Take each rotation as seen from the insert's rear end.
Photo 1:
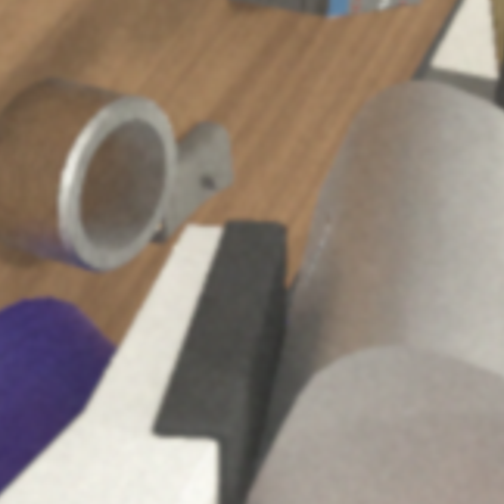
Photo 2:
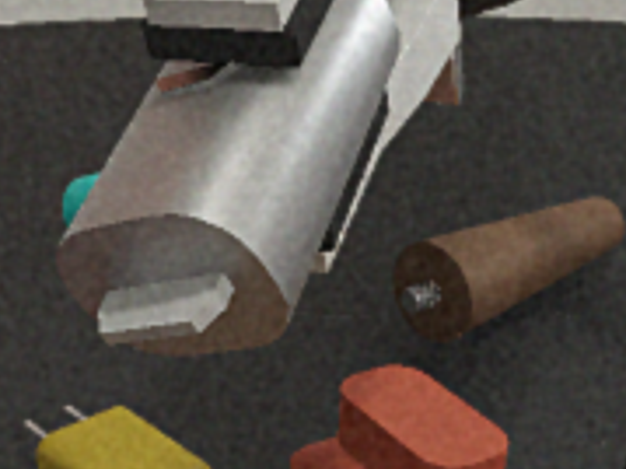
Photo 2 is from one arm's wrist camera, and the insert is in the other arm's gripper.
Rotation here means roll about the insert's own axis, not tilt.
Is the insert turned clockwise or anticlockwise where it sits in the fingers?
clockwise
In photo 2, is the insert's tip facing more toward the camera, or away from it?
toward
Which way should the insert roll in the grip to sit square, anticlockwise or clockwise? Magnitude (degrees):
anticlockwise, 21 deg
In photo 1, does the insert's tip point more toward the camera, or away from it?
away
